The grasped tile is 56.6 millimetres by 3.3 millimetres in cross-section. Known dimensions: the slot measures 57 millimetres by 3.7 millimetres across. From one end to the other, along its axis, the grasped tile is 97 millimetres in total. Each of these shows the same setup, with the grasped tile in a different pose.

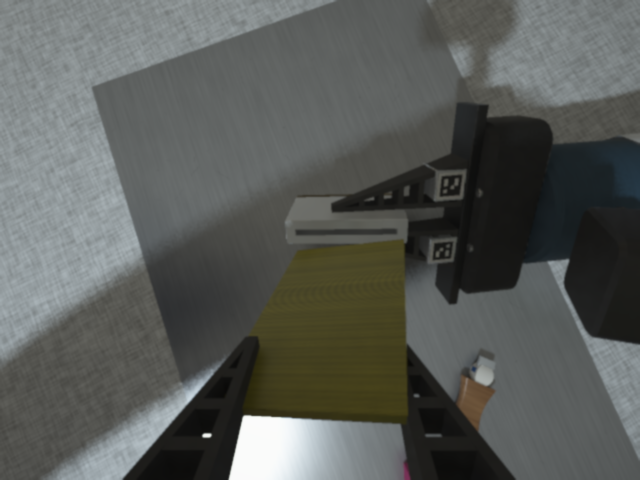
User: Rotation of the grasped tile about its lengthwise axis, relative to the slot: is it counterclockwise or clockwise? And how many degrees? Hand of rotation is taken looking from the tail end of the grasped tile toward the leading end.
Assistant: 10° counterclockwise
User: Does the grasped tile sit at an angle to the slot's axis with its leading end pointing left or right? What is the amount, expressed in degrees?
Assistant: 7° right
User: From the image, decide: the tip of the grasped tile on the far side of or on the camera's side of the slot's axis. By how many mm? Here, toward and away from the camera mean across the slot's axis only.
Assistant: 2.4 mm to the far side
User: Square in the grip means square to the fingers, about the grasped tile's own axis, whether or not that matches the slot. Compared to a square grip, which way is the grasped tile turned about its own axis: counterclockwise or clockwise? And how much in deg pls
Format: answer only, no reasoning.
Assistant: 10° counterclockwise
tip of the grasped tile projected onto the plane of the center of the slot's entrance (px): (349, 236)

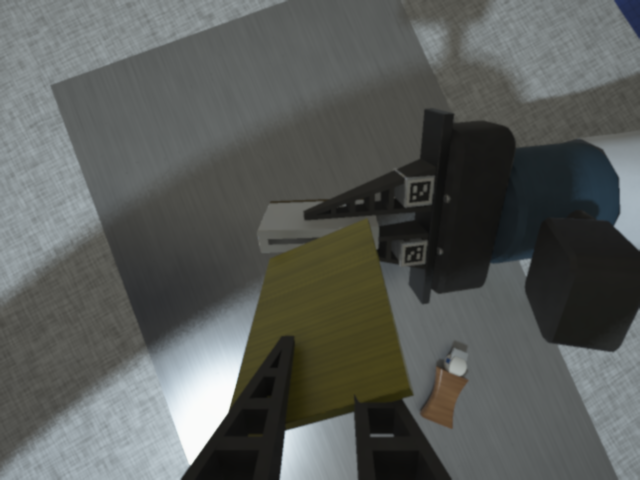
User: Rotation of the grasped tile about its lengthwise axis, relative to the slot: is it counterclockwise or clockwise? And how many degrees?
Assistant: 23° counterclockwise
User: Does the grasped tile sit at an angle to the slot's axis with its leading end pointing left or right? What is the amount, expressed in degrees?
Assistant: 1° left
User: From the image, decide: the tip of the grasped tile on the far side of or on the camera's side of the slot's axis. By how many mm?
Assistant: 5.7 mm to the camera's side
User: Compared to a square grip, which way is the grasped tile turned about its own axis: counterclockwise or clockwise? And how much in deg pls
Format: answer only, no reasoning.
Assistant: 23° counterclockwise
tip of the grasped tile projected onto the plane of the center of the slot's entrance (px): (318, 231)

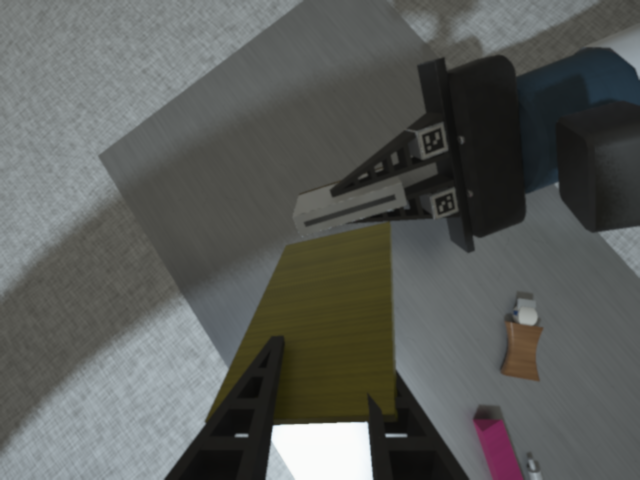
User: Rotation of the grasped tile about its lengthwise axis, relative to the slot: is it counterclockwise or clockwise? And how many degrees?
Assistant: 1° counterclockwise
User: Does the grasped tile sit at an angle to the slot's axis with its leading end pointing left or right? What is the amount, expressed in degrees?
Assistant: 8° right
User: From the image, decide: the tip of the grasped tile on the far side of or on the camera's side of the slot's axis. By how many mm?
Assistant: 1.0 mm to the far side
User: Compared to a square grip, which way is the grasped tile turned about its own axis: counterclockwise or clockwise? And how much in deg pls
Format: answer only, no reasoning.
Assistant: 17° counterclockwise
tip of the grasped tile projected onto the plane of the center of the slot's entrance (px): (335, 213)

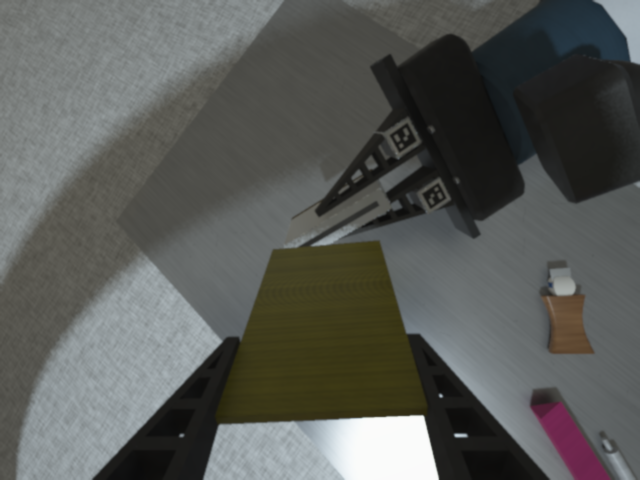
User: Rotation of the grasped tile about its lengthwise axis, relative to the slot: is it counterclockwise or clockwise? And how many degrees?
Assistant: 27° clockwise
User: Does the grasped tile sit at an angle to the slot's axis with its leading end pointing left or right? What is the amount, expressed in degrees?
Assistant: 0°
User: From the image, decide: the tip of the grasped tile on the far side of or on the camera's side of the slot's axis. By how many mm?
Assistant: 0.5 mm to the far side
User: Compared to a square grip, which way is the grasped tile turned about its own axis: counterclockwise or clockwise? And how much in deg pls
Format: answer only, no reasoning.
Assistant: 3° counterclockwise
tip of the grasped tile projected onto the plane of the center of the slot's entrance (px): (326, 228)

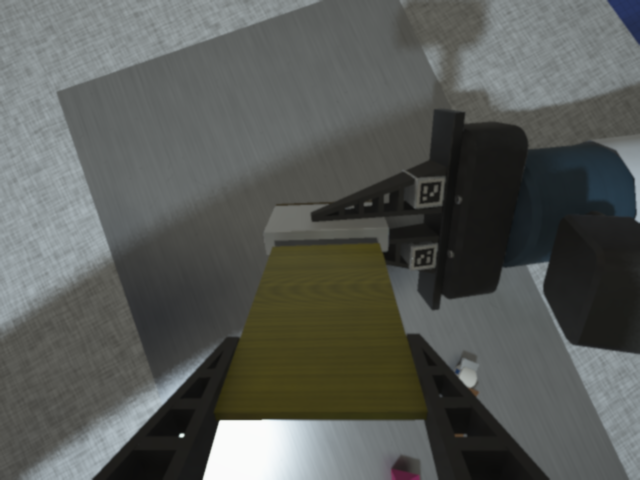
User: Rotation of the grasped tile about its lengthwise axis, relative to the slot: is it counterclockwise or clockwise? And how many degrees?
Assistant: 0°
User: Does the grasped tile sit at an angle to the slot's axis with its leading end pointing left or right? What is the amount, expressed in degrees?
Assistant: 0°
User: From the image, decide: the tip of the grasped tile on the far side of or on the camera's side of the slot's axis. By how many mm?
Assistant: 0.0 mm
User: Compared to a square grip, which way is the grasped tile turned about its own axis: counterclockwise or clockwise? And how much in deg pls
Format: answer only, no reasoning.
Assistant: 0°
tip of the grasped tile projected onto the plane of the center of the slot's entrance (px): (326, 242)

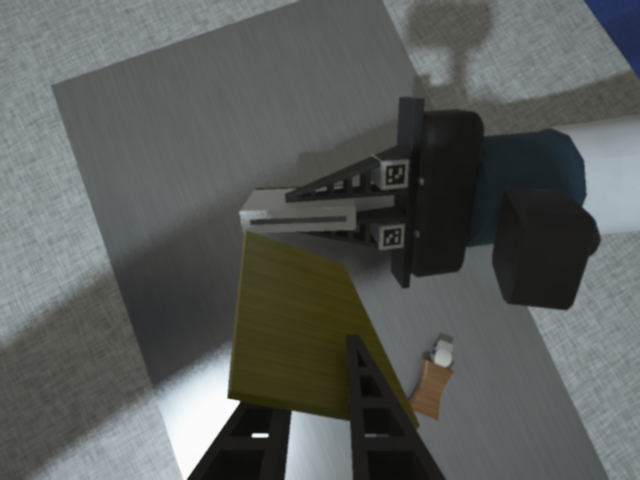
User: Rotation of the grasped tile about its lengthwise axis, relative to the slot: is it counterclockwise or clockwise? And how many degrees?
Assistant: 29° clockwise
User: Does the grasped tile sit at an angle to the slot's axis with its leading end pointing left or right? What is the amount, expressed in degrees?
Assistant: 11° left
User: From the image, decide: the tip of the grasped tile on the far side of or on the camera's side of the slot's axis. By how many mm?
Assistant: 6.5 mm to the far side
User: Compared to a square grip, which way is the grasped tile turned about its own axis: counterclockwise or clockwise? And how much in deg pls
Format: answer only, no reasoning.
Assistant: 29° clockwise
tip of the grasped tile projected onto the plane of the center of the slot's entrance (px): (300, 231)

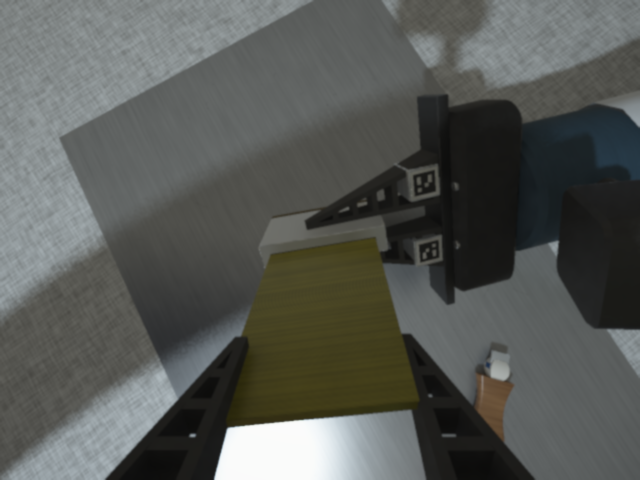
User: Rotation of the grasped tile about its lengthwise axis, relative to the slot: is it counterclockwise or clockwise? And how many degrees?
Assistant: 0°
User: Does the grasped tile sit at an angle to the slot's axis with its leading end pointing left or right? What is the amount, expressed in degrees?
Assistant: 0°
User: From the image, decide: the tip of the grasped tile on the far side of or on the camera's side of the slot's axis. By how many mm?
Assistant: 0.0 mm
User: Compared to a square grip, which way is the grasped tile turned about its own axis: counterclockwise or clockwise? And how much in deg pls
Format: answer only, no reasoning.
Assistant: 8° counterclockwise
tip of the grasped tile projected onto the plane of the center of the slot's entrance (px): (322, 248)
